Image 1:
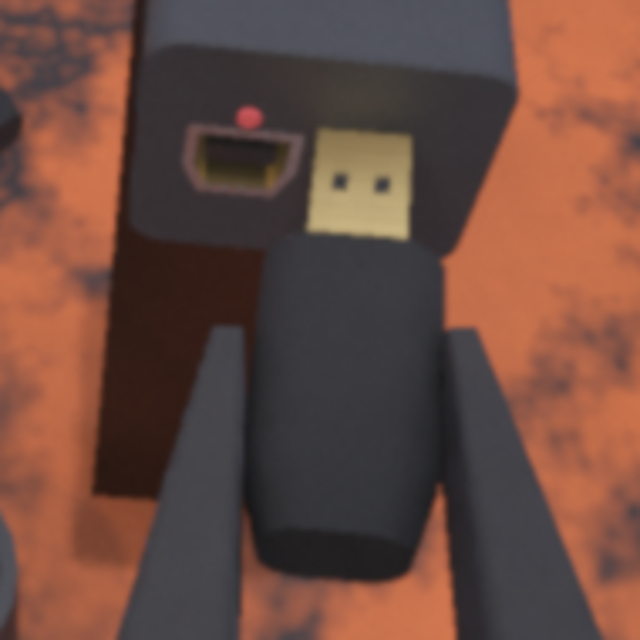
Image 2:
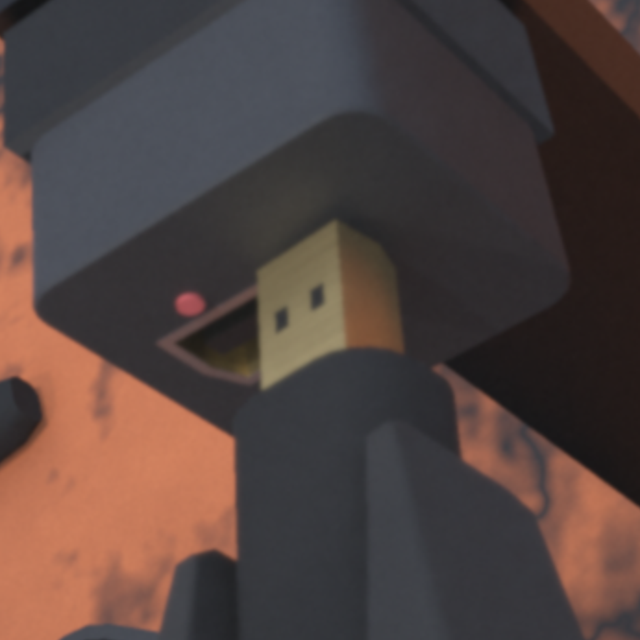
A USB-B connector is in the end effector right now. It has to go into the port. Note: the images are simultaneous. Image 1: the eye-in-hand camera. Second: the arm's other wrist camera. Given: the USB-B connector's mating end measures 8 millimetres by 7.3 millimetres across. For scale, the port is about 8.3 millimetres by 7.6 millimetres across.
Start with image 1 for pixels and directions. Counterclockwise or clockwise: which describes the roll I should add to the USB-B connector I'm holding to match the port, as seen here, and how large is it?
Clockwise, 8°.
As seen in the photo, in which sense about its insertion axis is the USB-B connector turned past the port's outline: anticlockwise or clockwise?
anticlockwise
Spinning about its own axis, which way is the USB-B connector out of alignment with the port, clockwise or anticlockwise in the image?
It's out anticlockwise.
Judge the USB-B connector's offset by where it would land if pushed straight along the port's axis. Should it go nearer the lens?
No
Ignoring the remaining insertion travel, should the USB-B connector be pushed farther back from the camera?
Yes.
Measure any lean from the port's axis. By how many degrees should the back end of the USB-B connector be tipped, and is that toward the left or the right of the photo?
4°, toward the right.
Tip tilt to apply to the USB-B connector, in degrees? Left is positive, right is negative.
+4°
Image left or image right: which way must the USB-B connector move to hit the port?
Image left
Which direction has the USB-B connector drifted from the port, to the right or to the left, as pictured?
It has drifted to the right.
